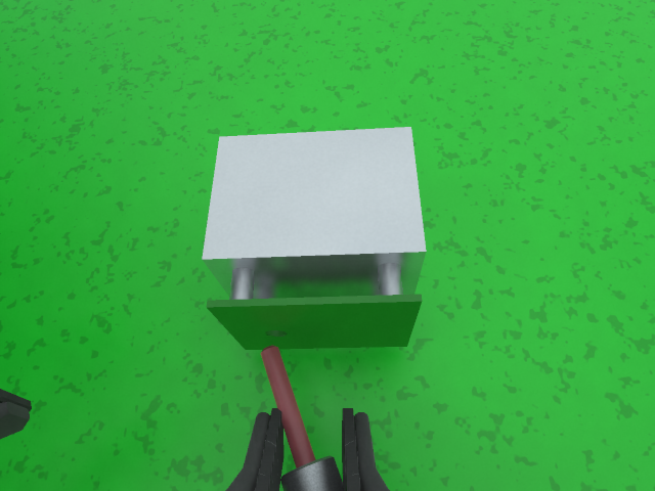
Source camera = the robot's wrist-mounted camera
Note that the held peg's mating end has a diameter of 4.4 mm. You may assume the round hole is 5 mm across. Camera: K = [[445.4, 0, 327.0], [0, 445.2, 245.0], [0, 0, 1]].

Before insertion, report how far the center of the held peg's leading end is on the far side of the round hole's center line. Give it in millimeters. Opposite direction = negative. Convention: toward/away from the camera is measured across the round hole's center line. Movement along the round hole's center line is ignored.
0.5
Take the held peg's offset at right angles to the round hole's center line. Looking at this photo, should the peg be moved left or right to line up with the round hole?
It should be moved right.
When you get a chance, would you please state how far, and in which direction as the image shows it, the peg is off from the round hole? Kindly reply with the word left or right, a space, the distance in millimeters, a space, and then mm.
left 1.5 mm
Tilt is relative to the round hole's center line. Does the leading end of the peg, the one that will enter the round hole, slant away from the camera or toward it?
away
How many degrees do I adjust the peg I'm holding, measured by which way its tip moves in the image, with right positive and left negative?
20°
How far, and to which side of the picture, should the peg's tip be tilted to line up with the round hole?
20° to the right
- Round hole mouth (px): (275, 333)
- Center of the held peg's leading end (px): (268, 348)
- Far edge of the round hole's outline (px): (275, 336)
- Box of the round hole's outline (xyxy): [265, 330, 286, 336]
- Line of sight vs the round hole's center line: 74°
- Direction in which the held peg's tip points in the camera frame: [-0.36, -0.81, 0.47]
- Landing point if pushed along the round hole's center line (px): (269, 333)
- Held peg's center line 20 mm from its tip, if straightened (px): (263, 440)
